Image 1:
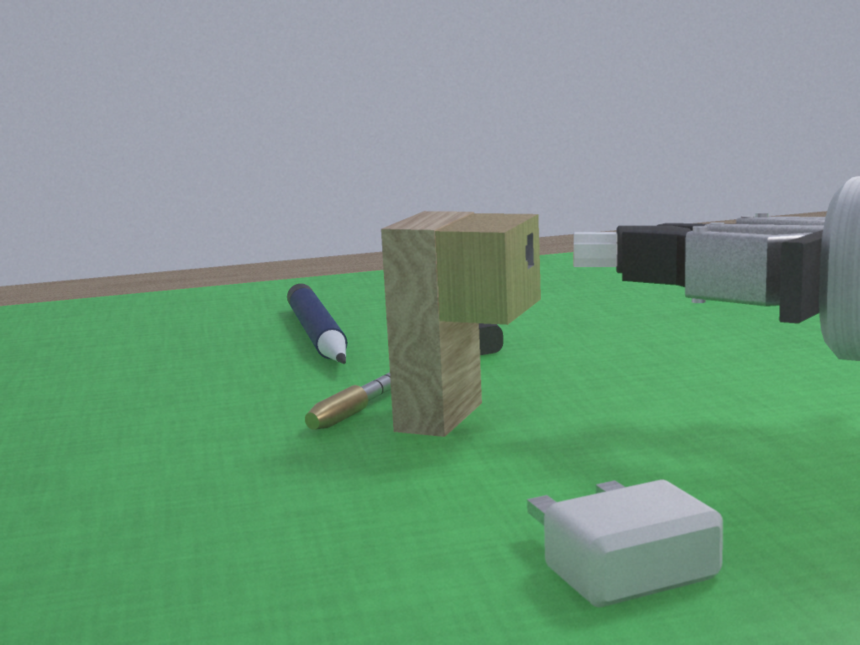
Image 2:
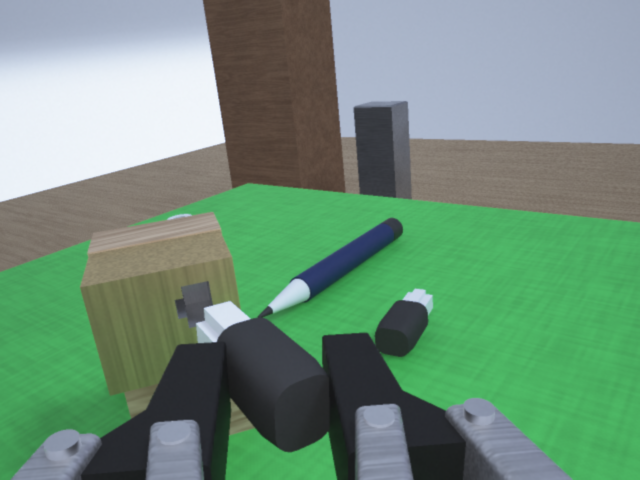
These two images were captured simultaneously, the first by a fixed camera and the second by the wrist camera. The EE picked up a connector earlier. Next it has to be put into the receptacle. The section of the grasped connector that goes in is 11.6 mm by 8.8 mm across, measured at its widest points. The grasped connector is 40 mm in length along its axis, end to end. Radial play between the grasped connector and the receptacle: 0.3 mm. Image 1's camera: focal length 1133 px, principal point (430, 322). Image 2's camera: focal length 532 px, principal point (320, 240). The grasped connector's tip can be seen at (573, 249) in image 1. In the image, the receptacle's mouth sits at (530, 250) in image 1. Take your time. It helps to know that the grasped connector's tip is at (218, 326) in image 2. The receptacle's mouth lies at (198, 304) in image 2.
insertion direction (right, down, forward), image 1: [-0.92, -0.05, 0.39]
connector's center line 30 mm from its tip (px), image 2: (278, 386)
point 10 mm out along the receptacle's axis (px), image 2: (202, 321)
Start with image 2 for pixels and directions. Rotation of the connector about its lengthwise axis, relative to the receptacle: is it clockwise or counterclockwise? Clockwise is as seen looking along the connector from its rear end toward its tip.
clockwise
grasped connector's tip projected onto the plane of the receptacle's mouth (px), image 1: (533, 248)
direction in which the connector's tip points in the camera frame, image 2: [-0.54, -0.26, 0.80]
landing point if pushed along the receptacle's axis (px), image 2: (211, 301)
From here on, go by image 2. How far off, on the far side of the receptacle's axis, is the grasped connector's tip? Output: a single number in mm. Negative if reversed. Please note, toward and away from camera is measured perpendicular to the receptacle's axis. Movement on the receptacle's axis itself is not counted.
0.0
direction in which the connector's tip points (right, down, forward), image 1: [-0.99, -0.01, 0.13]
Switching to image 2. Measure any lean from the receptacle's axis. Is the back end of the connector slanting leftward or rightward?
It slants rightward.
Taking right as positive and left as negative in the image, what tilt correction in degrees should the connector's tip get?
15.2°
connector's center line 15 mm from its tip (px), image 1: (616, 249)
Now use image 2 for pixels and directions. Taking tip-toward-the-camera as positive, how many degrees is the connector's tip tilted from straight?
2.6 degrees
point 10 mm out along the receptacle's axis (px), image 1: (557, 251)
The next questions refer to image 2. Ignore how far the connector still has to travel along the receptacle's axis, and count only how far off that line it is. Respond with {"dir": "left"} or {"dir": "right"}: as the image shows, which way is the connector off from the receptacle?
{"dir": "right"}
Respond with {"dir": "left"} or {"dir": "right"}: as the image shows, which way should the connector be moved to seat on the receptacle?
{"dir": "left"}
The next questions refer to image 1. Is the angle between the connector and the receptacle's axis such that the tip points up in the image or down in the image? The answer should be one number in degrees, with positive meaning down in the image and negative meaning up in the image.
1.4
